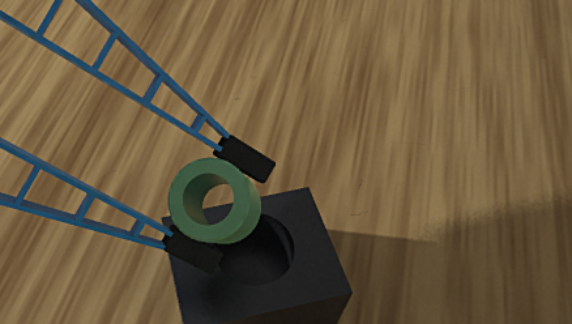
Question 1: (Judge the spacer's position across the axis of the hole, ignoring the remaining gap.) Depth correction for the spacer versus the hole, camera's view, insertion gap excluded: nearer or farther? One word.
nearer
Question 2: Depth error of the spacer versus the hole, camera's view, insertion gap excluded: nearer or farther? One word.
farther
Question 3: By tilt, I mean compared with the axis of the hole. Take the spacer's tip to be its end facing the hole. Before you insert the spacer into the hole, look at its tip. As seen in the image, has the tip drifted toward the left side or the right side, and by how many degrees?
The right side, 10 degrees
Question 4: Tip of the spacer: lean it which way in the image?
Left
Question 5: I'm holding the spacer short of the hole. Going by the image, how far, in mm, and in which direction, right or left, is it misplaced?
11 mm, left
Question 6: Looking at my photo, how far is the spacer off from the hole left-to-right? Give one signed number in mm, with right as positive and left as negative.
-11 mm
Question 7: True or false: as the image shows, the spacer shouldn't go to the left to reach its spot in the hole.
True
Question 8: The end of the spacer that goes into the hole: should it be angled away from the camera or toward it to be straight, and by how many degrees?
Toward the camera, 27°
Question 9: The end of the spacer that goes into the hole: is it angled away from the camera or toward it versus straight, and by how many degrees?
Away from the camera, 27°
